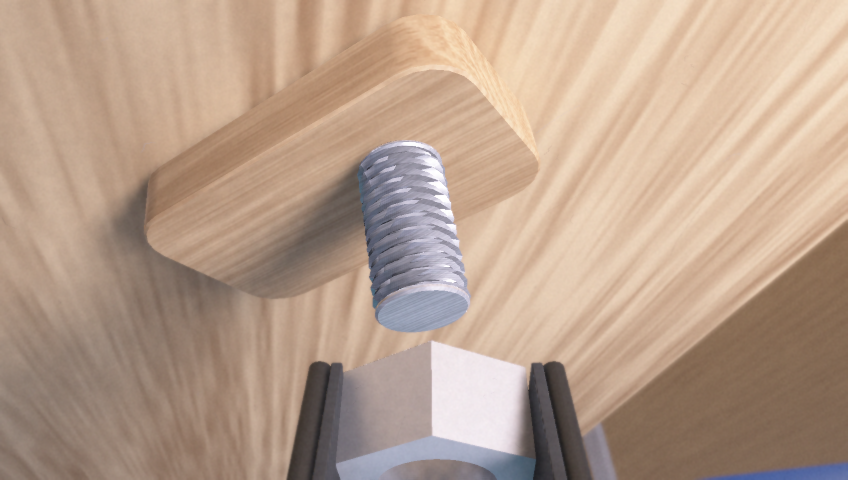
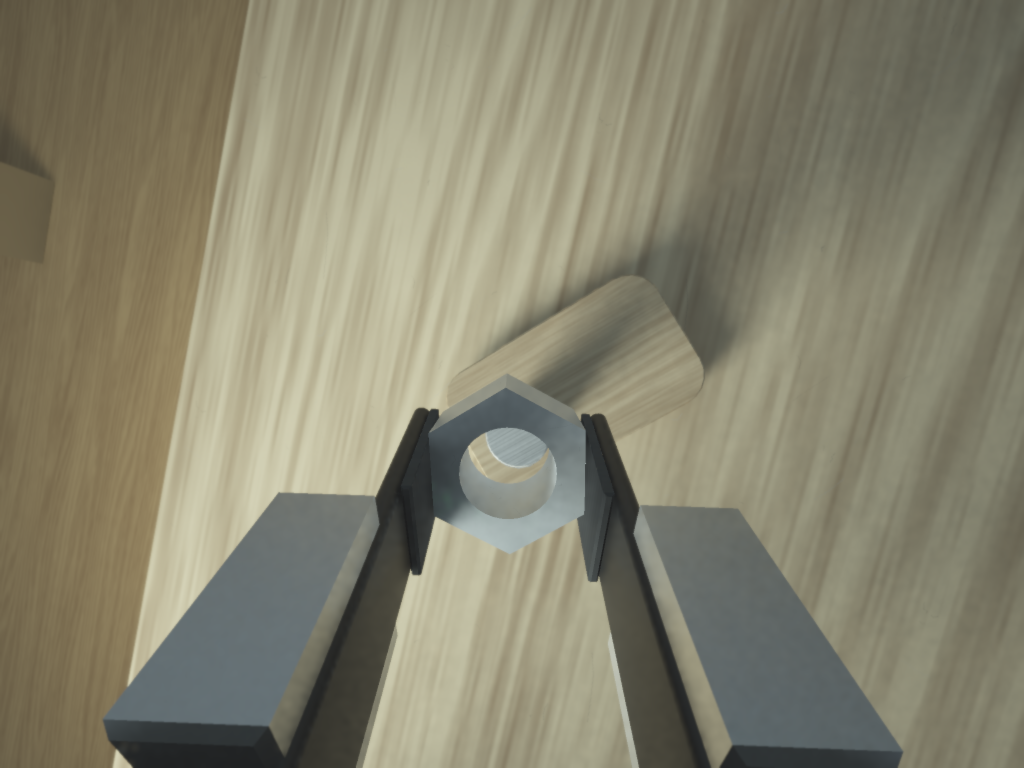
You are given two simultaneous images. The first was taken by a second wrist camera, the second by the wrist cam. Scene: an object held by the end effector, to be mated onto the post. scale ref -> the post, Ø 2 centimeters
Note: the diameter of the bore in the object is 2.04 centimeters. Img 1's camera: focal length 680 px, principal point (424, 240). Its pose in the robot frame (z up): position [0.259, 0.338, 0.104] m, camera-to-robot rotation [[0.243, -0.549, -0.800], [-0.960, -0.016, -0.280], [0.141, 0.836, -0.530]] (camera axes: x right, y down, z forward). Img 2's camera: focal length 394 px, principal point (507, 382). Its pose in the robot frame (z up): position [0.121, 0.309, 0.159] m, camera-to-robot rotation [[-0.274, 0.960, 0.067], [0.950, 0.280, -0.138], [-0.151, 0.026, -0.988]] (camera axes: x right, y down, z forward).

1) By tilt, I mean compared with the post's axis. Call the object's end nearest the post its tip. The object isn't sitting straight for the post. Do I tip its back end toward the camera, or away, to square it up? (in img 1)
Away
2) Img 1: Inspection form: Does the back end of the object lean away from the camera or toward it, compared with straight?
The back end leans 10° toward the camera.
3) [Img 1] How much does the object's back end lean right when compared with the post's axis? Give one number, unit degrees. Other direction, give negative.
-7
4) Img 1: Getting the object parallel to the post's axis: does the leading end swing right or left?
Left
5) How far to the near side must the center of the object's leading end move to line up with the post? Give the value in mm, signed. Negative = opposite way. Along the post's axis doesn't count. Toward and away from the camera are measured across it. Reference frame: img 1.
0.2
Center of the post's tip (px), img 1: (423, 312)
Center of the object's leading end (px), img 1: (436, 394)
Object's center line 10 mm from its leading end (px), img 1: (436, 445)
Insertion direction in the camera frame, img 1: [-0.14, -0.84, 0.53]
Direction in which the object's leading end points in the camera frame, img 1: [0.00, -0.75, 0.67]
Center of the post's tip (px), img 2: (517, 435)
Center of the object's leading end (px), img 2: (508, 445)
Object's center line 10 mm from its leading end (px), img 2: (508, 461)
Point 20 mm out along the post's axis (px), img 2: (507, 448)
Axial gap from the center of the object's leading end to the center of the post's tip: 17.1 mm
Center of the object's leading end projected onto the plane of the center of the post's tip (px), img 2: (517, 435)
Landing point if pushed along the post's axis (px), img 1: (423, 312)
